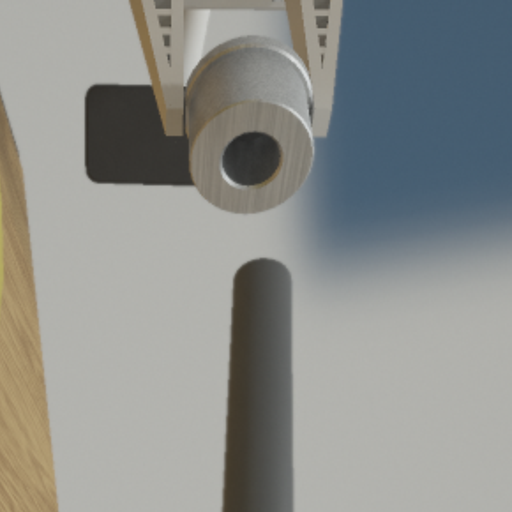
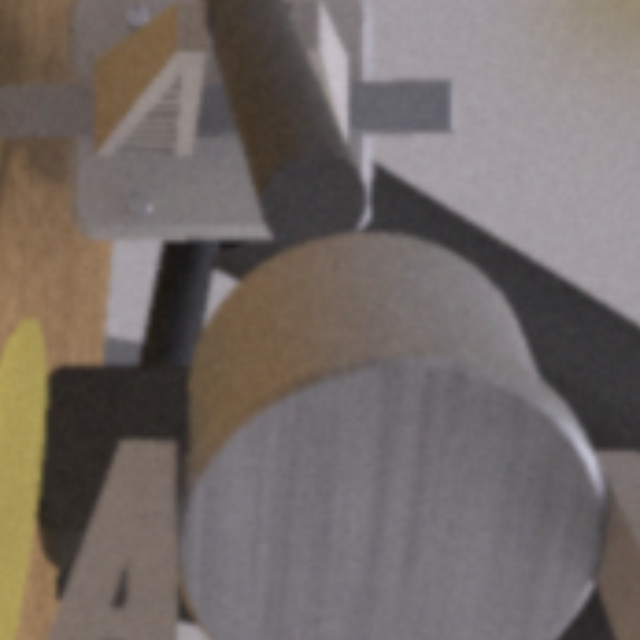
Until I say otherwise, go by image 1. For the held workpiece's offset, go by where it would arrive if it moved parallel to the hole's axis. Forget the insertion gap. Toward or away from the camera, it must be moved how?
Away from the camera
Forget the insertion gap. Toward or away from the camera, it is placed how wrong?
Too much toward the camera
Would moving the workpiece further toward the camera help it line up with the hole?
No
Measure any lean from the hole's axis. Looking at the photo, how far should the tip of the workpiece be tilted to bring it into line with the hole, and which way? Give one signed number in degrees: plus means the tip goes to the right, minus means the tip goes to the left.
-3.9°
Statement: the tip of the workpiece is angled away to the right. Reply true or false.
true
